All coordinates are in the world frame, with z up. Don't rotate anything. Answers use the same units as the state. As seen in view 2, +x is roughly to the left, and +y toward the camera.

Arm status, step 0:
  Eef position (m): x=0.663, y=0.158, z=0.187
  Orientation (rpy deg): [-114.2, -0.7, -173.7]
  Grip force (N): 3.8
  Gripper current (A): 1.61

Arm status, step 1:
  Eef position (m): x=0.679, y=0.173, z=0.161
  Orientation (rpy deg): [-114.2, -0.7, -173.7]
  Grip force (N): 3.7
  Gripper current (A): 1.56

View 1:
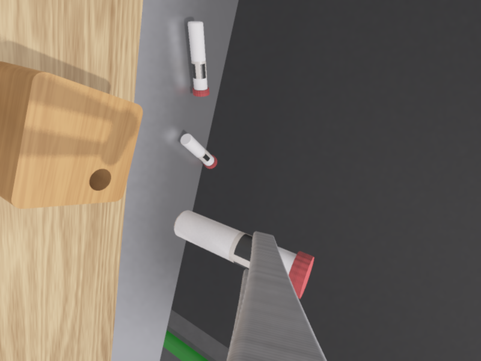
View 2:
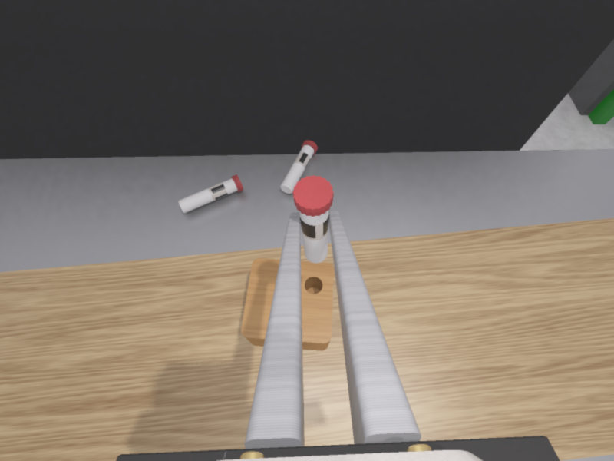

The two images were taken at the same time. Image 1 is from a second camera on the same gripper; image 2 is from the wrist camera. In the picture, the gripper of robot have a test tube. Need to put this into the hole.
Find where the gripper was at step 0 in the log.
x=0.663, y=0.158, z=0.187
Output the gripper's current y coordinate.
0.173
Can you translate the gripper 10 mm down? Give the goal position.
x=0.679, y=0.173, z=0.151
